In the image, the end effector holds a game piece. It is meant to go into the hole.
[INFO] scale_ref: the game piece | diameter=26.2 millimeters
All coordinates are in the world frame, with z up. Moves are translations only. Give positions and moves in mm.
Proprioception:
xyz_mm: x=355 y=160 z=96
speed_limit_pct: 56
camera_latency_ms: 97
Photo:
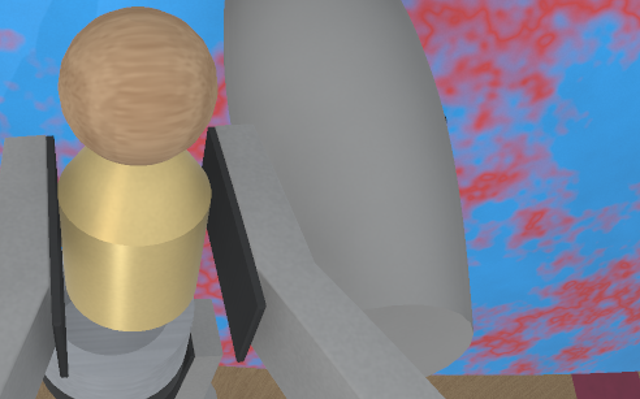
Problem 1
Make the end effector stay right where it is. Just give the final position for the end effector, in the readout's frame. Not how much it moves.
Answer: x=355 y=160 z=96
